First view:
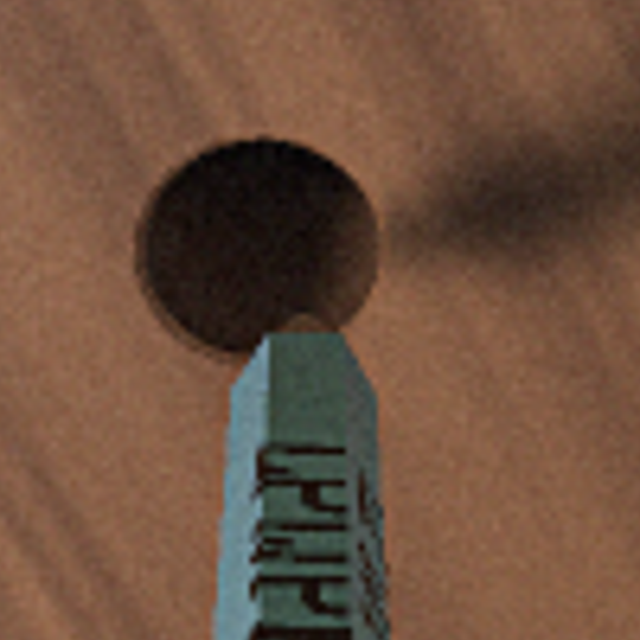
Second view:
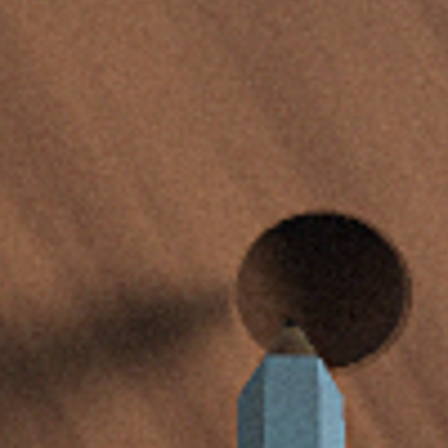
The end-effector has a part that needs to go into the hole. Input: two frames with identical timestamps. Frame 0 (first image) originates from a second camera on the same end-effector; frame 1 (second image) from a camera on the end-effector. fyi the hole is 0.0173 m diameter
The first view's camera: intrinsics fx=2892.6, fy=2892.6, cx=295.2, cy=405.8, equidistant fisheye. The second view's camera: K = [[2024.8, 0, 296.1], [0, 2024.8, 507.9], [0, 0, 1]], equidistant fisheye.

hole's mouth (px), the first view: x=262, y=253
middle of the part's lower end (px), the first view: x=304, y=315
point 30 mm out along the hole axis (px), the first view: x=257, y=439
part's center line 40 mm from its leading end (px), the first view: x=302, y=554
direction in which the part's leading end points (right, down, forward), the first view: [0.01, -0.37, 0.93]
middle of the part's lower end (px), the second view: x=290, y=322
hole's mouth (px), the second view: x=320, y=295
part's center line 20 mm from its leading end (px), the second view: x=290, y=425
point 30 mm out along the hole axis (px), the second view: x=324, y=423
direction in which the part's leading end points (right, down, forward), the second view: [-0.01, -0.54, 0.84]
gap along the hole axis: 9 mm
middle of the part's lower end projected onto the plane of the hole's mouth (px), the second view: x=290, y=287
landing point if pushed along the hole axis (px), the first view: x=304, y=264

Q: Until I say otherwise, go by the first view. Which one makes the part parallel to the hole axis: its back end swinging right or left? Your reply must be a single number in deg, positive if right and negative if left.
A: 0

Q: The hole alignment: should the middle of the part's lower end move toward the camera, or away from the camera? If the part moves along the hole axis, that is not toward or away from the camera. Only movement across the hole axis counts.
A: toward

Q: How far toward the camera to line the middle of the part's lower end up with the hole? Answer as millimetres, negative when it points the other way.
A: 1

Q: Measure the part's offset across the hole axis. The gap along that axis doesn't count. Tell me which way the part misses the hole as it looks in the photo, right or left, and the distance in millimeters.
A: Right, 3 millimeters

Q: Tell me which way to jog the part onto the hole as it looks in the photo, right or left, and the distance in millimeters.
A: Left, 3 millimeters
